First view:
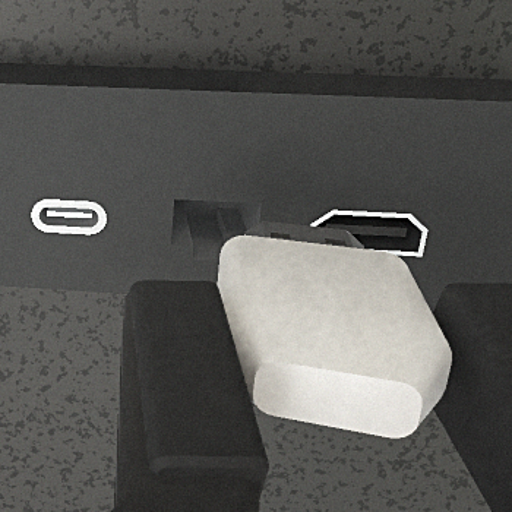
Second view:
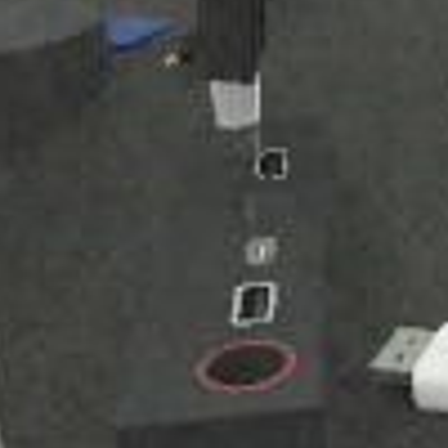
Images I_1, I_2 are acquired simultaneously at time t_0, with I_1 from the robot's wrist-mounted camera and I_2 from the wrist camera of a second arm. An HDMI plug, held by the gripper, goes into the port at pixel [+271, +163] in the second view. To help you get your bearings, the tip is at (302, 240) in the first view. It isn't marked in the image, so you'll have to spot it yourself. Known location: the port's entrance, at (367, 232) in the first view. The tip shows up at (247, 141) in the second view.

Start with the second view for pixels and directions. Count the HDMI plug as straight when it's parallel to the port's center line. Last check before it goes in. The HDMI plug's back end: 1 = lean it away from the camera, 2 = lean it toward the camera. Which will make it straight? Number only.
1

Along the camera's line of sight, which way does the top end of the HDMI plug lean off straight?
Toward the camera

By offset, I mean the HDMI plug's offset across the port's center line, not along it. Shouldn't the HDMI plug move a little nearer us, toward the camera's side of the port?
No

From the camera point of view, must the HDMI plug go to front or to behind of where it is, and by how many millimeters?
To behind, 11.8 mm

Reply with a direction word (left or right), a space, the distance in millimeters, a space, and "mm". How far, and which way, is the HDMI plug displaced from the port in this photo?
left 4.3 mm

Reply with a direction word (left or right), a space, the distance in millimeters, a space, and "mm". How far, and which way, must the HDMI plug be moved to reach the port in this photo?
right 4.3 mm
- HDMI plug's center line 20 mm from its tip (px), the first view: (320, 329)
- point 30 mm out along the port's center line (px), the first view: (486, 369)
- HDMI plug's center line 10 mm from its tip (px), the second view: (239, 99)
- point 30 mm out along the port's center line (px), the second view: (251, 28)
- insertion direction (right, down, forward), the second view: [0.10, 0.91, 0.39]
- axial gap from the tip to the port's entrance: 10.2 mm
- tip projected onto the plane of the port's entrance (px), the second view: (254, 187)
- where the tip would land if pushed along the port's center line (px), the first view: (282, 208)
